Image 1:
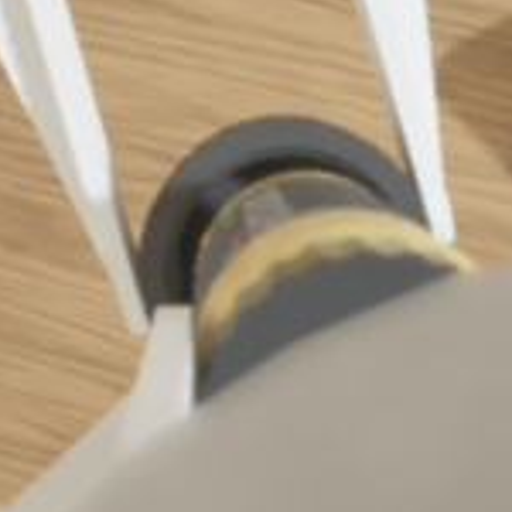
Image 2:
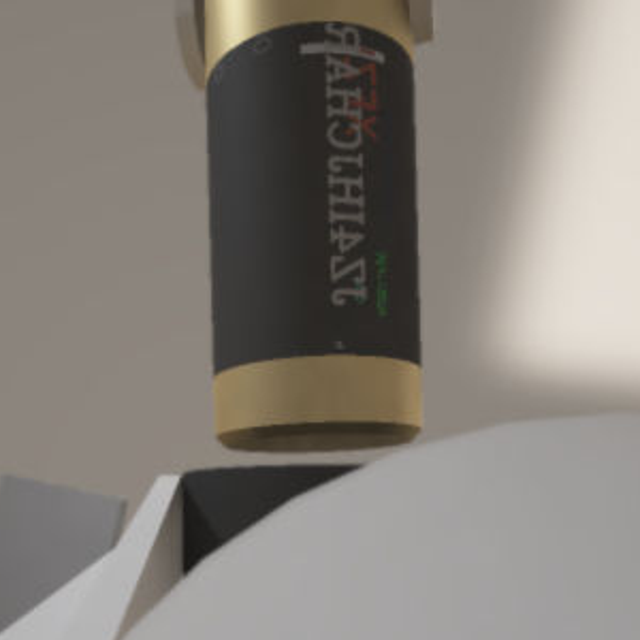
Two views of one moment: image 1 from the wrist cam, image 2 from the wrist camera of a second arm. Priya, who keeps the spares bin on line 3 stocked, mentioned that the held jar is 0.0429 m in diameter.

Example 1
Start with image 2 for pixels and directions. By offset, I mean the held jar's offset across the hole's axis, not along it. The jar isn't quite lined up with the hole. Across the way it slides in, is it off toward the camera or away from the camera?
away
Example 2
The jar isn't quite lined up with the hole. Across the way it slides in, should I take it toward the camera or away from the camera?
toward
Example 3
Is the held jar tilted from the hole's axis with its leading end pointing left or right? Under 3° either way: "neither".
neither
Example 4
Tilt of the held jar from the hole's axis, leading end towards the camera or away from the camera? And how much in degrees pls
0°
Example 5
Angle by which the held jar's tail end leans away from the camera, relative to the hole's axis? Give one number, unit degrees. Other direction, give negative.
0
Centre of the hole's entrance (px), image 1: (286, 271)
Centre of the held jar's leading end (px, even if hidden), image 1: (303, 279)
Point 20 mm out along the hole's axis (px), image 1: (291, 287)
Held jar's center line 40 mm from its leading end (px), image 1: (321, 317)
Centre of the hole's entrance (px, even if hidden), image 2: (331, 473)
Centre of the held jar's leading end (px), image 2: (317, 444)
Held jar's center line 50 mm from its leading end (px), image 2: (311, 205)
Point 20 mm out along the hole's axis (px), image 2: (331, 377)
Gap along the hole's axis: 6 mm
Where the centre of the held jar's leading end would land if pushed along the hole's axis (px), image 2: (317, 474)
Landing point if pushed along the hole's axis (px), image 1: (301, 274)
